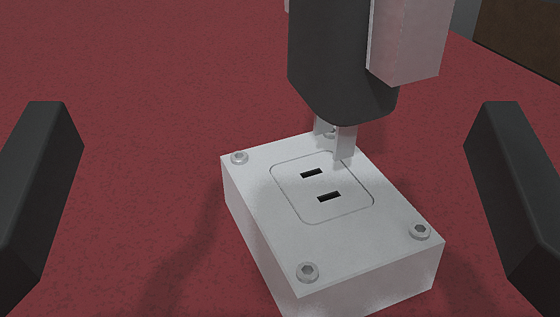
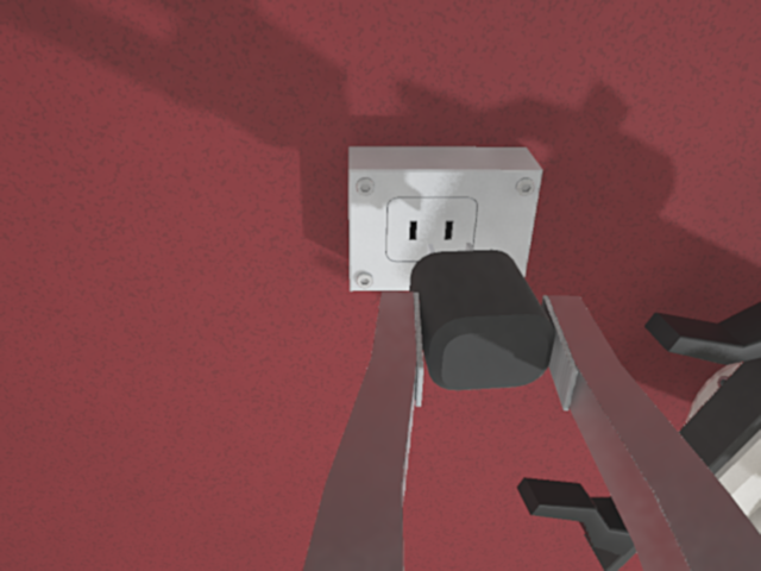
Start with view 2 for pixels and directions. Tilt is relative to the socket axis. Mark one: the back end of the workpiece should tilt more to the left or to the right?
left
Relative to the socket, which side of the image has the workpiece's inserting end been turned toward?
Left
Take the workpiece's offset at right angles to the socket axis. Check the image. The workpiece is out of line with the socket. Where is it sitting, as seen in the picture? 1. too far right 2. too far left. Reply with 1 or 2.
1
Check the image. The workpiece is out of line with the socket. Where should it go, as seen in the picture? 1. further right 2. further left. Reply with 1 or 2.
2
